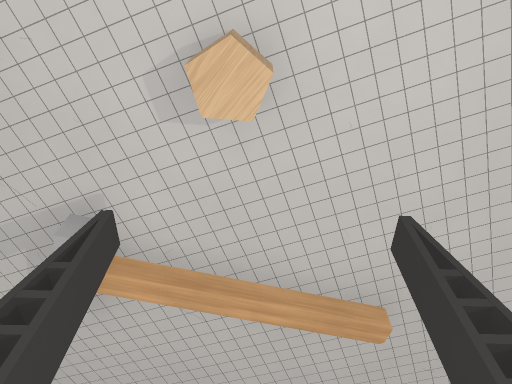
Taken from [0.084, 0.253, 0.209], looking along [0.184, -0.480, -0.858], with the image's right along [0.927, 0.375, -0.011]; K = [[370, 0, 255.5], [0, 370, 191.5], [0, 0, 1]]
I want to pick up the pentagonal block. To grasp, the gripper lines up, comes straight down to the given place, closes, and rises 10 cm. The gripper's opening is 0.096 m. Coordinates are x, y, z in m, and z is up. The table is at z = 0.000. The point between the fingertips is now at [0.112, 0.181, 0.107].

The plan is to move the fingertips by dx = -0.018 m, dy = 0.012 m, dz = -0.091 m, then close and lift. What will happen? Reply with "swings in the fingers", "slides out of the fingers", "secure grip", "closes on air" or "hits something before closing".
secure grip
